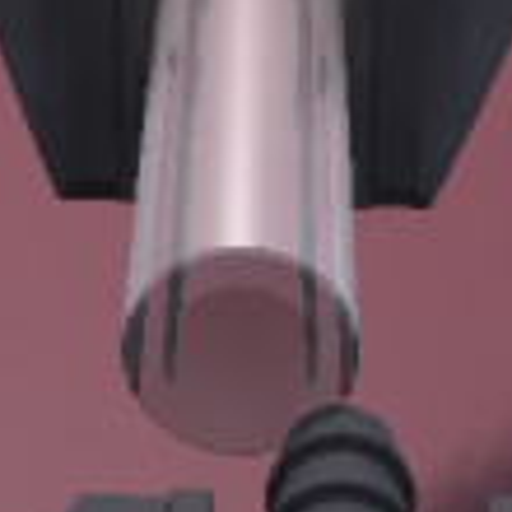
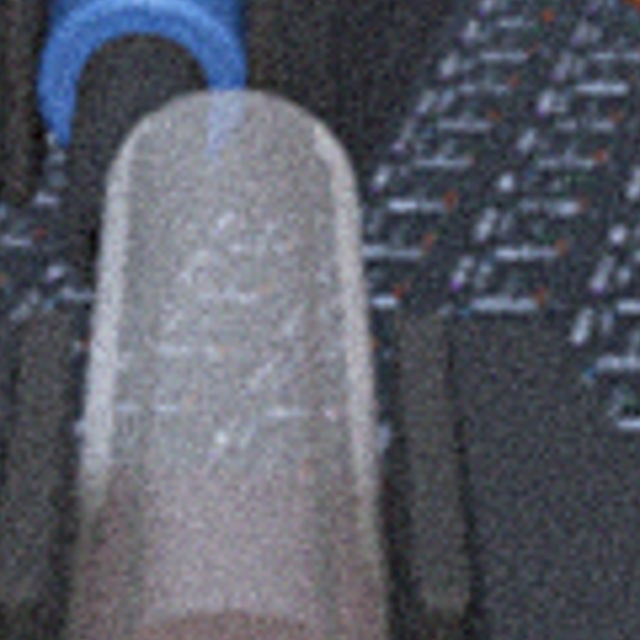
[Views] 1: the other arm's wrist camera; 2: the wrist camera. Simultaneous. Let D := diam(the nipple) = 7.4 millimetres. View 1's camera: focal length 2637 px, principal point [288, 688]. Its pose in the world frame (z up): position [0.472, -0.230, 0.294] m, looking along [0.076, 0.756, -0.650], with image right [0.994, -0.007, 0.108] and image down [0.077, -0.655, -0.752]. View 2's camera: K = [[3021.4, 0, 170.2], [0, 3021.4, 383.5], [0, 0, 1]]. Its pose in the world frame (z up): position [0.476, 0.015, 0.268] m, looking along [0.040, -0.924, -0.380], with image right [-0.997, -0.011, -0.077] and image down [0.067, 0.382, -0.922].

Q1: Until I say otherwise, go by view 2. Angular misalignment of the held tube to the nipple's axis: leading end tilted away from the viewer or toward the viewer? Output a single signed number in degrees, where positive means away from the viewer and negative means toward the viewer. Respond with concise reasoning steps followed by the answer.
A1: Leading end at [230, 204]
30 mm back along its center line: [229, 519]
If it were straight, that would be at [217, 548]
The difference has a component of 29.3 px toward the viewer
At about 21.98 px/mm, that's 29.3 / 21.98 = 1.3 mm
Its rear end leans asin(1.3 / 30) = 2° that way, so its leading end points away from the viewer
So: 2
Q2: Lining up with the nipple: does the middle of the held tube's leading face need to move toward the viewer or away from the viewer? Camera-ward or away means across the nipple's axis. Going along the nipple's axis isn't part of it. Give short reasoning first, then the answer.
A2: View 2: leading end at [230, 204], nipple at [126, 251]
View 1: leading end at [240, 356], nipple at [339, 456]
Let g be the gap along the axis, d the offset away from view 2's camera, and s the offset to the right in view 2
s ≈ 4.8 mm
In view 2 it looks -2.7 mm out along the axis: 0.46 g + 0.89 d - 0.03 s = -2.7
In view 1 it looks 5.0 mm out along the axis: 0.48 g - 0.88 d - 0.02 s = 5.0
Solving: g = 2.7 mm, d = -4.3 mm
So: Away
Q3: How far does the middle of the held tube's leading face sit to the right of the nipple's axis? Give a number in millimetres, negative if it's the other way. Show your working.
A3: Leading end at [230, 204], nipple at [126, 251]
Gap along the axis ≈ 2.7 mm
Pushed straight on, it lands at [231, 179]
Its miss has a component of 99.8 px to the right
Scale that way ≈ 20.69 px/mm
Offset = 99.8 / 20.69 = 4.8 mm
So: 4.8
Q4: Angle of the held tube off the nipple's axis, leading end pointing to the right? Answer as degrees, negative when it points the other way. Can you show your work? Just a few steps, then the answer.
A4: Leading end at [230, 204]
30 mm back along its center line: [229, 519]
If it were straight, that would be at [217, 548]
The difference has a component of 10.4 px to the right
At about 25.99 px/mm, that's 10.4 / 25.99 = 0.4 mm
Its rear end leans asin(0.4 / 30) = 1° that way, so its leading end points to the left
So: -1
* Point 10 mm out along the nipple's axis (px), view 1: [339, 365]
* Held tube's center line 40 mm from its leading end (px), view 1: [248, 40]
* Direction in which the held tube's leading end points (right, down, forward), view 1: [0.00, 0.59, -0.81]
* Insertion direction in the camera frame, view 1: [-0.01, 0.56, -0.83]
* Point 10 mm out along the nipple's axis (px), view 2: [116, 350]
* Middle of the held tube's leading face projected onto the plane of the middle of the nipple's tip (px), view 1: [238, 381]
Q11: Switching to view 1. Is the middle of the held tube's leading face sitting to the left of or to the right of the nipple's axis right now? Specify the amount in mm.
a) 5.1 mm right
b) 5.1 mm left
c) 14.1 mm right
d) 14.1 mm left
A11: b
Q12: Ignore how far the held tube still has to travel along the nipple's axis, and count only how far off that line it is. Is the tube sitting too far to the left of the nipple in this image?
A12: Yes
